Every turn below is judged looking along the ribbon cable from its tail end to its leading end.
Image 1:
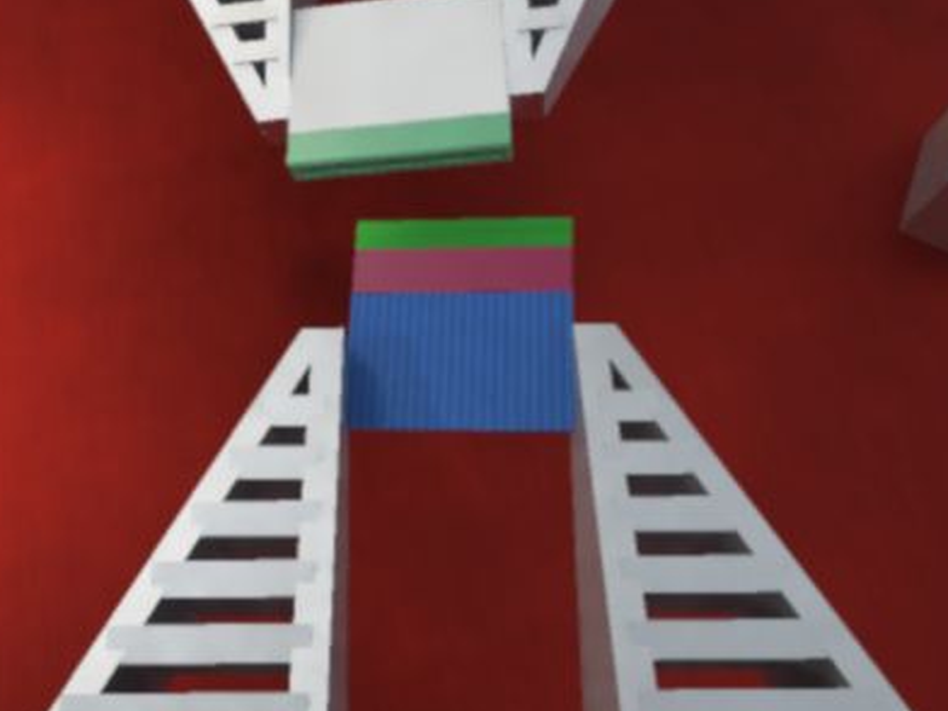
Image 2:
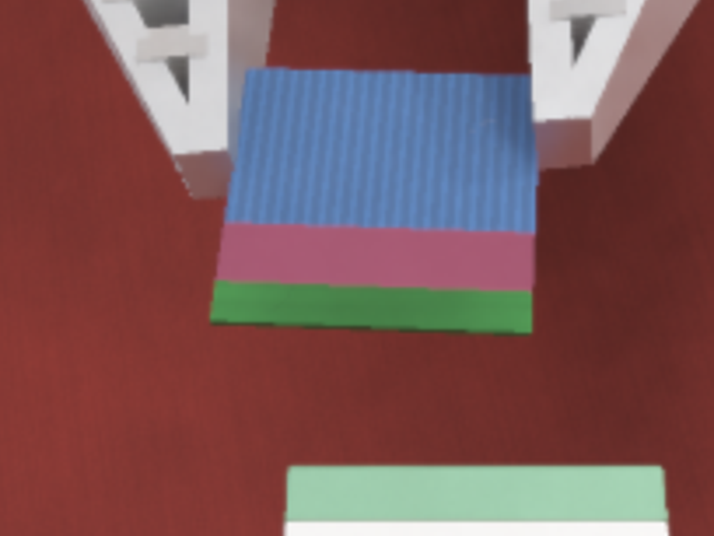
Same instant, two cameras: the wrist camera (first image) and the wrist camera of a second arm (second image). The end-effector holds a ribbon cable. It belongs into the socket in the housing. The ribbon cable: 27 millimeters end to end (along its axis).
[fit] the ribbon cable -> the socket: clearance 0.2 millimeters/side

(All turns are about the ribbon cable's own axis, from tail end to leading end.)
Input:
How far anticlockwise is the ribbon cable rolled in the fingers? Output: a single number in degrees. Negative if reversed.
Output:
+6.2
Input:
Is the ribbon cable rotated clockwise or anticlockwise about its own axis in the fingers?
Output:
Anticlockwise
